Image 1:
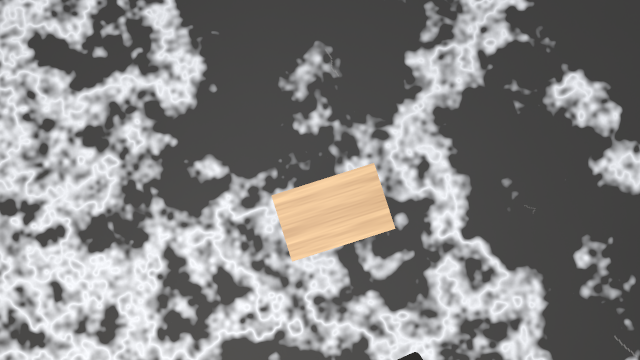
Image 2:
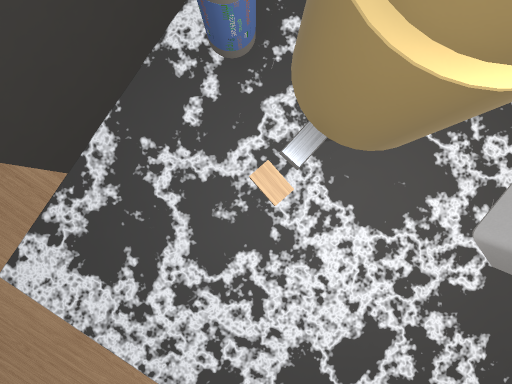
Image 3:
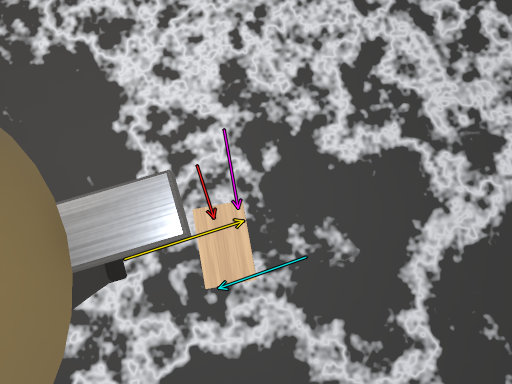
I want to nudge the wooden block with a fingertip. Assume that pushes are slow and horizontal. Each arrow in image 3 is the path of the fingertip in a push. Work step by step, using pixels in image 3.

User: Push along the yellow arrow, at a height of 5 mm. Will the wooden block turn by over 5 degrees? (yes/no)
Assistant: Center of mass: (225, 244)
Path: (124, 259) to (243, 221)
Looking along the push, its line passes 9 mm left of the center of mass.
Pushing on the left turns it clockwise.
Answer: yes
